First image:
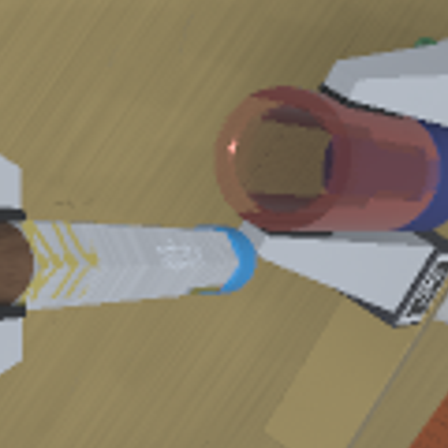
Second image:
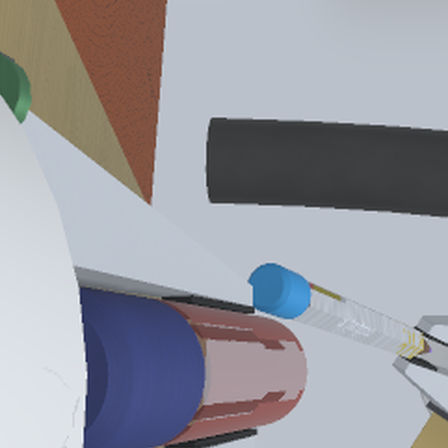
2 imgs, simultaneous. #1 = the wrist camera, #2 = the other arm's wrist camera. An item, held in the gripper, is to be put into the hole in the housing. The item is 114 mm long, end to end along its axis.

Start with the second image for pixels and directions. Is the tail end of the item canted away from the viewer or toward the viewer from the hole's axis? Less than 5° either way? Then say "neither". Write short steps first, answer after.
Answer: Leading end at (266, 286)
50 mm back along its center line: (358, 322)
If it were straight, that would be at (332, 304)
The difference has a component of 28.2 px toward the viewer
At about 4.03 px/mm, that's 28.2 / 4.03 = 7.0 mm
Its tail end leans asin(7.0 / 50) = 8° that way, so its leading end points away from the viewer
Final answer: toward

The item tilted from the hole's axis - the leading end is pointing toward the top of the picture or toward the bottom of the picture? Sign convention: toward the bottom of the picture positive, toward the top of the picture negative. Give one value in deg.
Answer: -4

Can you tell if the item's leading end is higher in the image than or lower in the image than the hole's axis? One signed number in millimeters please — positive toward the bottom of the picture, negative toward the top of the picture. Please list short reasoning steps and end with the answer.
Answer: Leading end at (266, 286), hole at (254, 371)
Gap along the axis ≈ 3.3 mm
Pushed straight in, it lands at (260, 285)
Its miss has a component of 85.9 px toward the top of the picture
Scale that way ≈ 5.47 px/mm
Offset = 85.9 / 5.47 = 15.7 mm
Final answer: -15.7

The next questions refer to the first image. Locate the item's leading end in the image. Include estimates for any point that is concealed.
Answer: (224, 259)

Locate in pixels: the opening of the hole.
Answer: (281, 158)

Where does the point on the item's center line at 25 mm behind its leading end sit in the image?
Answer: (179, 260)

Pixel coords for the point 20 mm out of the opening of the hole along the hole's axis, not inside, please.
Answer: (227, 152)

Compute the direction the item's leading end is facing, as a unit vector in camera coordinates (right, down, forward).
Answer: [0.30, -0.02, 0.95]

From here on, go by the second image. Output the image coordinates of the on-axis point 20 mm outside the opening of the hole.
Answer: (287, 370)

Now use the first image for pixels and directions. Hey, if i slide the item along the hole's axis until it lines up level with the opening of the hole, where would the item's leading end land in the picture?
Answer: (233, 259)

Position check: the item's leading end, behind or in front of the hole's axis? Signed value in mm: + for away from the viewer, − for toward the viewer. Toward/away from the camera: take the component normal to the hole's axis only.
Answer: +6.5

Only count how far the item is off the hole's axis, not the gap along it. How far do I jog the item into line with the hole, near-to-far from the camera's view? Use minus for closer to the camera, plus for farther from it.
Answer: -6.5 mm

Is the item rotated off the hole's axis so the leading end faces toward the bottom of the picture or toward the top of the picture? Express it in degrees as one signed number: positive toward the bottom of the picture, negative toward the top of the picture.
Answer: +1

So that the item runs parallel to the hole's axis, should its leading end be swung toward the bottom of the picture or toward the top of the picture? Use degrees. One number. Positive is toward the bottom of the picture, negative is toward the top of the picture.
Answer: -1

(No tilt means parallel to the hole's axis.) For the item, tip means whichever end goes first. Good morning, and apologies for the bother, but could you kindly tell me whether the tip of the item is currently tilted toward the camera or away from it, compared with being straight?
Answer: Away
